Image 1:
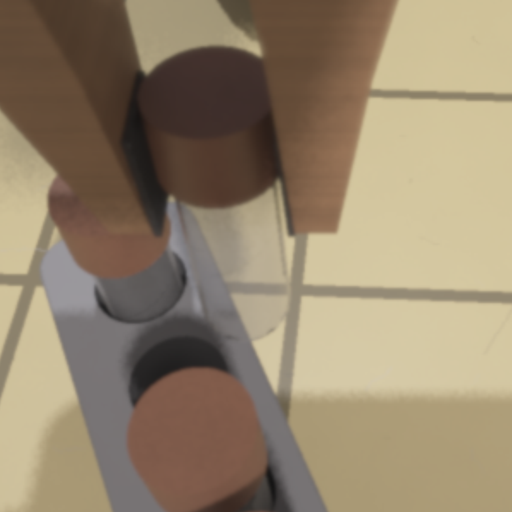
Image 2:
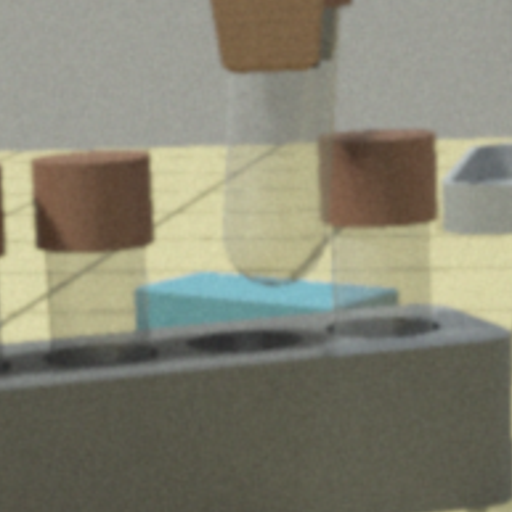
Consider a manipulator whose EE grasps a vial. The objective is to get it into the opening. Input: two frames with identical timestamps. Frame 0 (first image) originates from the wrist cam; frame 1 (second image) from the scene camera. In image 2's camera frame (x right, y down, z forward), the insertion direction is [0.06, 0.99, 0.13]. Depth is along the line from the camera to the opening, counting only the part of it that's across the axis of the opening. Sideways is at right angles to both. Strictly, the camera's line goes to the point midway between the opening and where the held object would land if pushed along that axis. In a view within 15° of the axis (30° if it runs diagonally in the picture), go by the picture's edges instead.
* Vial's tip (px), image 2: x=271, y=284
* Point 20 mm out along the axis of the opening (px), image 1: x=155, y=328
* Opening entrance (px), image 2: x=243, y=341
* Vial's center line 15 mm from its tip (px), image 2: x=277, y=179
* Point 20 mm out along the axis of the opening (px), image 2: x=238, y=208
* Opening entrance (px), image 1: x=178, y=380
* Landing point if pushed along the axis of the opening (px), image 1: x=257, y=348
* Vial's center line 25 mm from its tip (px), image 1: x=233, y=227
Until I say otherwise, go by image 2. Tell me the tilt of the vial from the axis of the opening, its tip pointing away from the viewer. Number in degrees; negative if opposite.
1.2
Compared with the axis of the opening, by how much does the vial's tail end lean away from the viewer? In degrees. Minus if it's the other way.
-1.2
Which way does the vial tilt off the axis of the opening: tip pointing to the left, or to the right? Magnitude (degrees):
5.3 deg left
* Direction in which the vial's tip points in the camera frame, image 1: [-0.01, 0.68, 0.73]
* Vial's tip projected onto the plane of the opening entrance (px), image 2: x=274, y=359
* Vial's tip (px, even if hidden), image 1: x=250, y=320
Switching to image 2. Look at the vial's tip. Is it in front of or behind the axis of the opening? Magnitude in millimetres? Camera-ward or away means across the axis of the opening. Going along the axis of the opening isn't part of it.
13.9 mm in front
